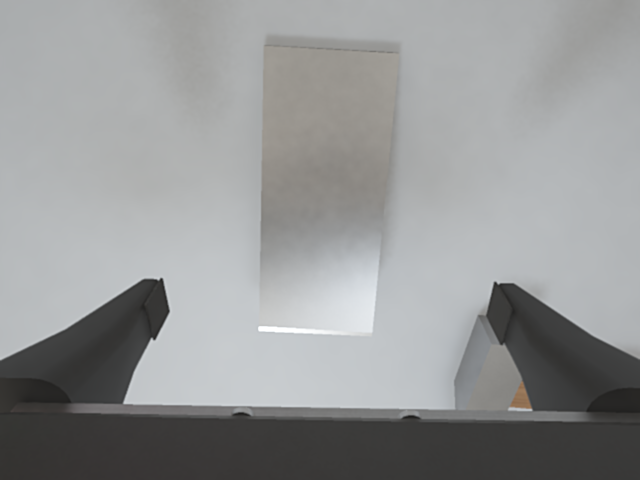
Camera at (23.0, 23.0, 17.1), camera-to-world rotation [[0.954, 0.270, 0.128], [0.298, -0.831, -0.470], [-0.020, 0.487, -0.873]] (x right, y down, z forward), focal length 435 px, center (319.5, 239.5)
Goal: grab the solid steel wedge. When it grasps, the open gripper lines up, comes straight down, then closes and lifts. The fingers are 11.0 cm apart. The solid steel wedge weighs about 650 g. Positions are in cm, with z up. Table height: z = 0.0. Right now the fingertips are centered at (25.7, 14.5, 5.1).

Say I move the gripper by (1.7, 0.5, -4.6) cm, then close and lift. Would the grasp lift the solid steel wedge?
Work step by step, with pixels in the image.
Open fingertips: (241, 232) and (496, 234)
Their height above the table: 0.5 cm
Way in: clear.
The fingers overlap it by 1.7 cm from their tips.
Width at the pads: 4.7 cm
Once gripped, the pads press on it head-on.
Weight: about 650 g
Center of mass: (321, 230), 0.3 cm horizontally from the middle of where it's gripped
The pads can hold that.
Answer: Yes
